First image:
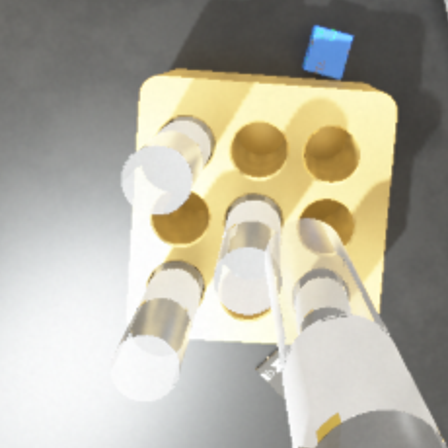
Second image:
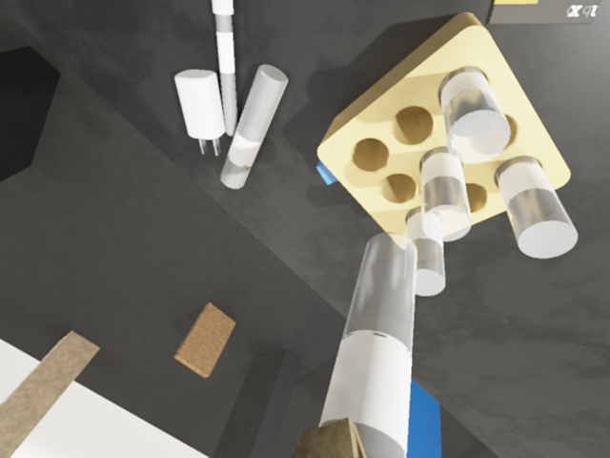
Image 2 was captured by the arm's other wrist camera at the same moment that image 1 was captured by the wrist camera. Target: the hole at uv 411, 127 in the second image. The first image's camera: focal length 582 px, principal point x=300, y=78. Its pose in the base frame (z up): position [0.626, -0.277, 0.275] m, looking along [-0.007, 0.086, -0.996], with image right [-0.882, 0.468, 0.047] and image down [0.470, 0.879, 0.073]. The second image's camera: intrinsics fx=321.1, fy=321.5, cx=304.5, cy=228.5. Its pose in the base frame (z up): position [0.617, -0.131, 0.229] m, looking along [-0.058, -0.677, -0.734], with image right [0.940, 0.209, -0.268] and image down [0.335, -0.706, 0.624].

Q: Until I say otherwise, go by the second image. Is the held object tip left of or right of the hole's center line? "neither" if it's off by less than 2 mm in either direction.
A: left
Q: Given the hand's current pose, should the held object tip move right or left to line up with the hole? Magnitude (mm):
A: right, 5 mm
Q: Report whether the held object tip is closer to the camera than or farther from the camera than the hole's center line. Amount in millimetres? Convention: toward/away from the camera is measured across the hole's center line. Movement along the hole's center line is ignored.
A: farther, 22 mm
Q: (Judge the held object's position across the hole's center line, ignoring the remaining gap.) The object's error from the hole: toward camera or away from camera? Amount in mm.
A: Away from camera, 22 mm.
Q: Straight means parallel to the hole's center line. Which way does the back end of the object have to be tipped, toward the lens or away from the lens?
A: Away from the lens
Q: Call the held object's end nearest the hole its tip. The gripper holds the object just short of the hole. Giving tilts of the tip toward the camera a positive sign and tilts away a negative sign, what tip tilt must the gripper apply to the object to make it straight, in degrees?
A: +5°
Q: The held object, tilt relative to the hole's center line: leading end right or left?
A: right
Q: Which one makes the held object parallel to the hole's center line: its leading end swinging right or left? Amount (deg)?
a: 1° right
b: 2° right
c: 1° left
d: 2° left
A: d
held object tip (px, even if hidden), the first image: x=304, y=255
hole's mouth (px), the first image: x=326, y=226
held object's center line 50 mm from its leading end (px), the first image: x=340, y=368
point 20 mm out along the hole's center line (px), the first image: x=331, y=244
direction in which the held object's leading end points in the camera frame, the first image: [-0.12, -0.10, 0.99]
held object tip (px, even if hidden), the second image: x=391, y=251
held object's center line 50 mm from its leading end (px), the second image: x=375, y=351
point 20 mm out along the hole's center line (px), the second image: x=411, y=142
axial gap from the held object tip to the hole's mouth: 78 mm
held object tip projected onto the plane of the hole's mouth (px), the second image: x=400, y=163
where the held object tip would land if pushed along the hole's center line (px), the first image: x=293, y=181
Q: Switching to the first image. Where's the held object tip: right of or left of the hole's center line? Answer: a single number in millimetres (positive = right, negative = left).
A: -9
